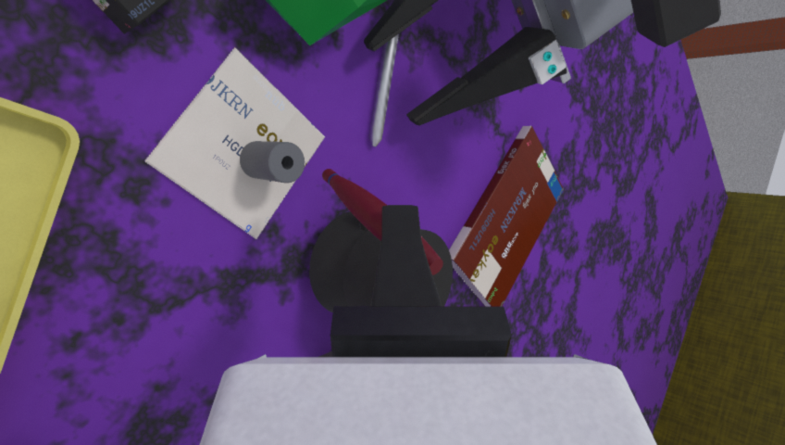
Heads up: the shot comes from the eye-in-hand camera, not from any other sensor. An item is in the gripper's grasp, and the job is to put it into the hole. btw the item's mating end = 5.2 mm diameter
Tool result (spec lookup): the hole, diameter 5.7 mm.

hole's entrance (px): (287, 162)
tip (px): (326, 173)
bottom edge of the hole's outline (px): (287, 169)
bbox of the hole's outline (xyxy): [281, 155, 293, 169]
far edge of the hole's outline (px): (293, 163)
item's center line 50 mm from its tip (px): (401, 237)
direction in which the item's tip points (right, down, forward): [-0.57, -0.48, 0.67]
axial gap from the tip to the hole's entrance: 23 mm
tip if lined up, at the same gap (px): (316, 165)
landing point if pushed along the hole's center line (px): (297, 170)
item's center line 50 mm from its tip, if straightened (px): (416, 183)
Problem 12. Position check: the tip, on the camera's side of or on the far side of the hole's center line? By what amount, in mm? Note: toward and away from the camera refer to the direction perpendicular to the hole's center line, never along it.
far side, 5 mm
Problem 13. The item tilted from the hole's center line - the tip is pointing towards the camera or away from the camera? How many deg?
away, 1°
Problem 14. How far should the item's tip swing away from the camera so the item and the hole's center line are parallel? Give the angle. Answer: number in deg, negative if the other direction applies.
-1
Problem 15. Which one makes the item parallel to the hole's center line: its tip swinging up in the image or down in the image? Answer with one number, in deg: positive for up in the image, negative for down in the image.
-21
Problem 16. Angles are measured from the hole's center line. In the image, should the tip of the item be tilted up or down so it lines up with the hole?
down
